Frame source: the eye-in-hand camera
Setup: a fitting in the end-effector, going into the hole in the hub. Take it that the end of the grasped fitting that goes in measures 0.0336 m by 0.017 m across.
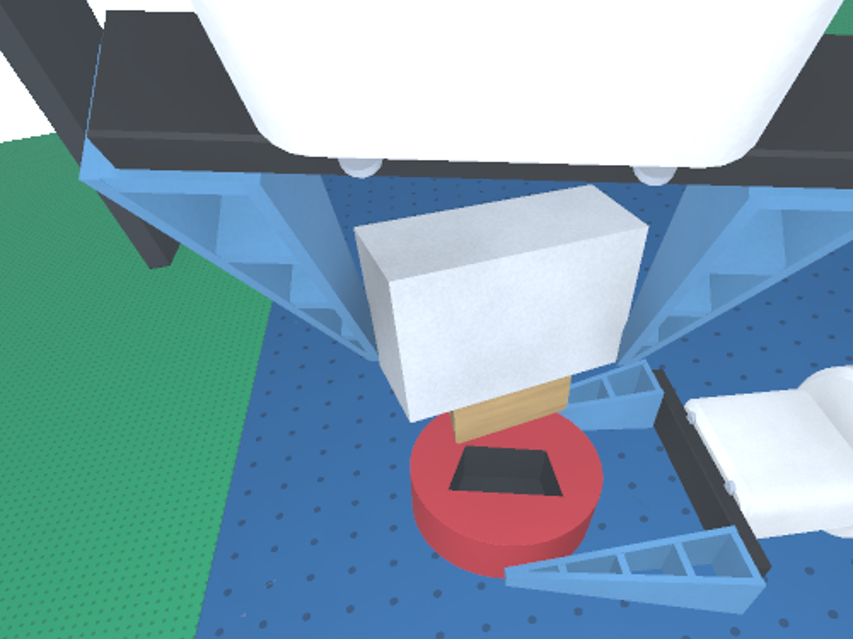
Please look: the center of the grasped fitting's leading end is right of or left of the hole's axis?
left
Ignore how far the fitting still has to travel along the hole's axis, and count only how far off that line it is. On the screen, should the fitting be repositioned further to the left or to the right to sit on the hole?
It should be repositioned further to the right.
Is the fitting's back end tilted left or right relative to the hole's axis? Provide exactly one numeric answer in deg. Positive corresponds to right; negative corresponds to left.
-4.0
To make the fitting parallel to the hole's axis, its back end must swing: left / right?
right
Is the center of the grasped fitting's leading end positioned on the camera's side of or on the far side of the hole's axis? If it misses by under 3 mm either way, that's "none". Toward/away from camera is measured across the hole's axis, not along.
camera's side
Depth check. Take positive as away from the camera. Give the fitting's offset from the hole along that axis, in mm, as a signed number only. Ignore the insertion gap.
-3.8
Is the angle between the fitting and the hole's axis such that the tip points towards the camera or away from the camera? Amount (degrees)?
towards, 0.5°
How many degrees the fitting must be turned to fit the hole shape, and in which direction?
25.5° clockwise
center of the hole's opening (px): (506, 469)
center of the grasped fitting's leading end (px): (499, 408)
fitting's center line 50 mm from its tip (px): (503, 233)
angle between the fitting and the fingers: 30.8°
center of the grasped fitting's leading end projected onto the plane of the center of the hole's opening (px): (491, 476)
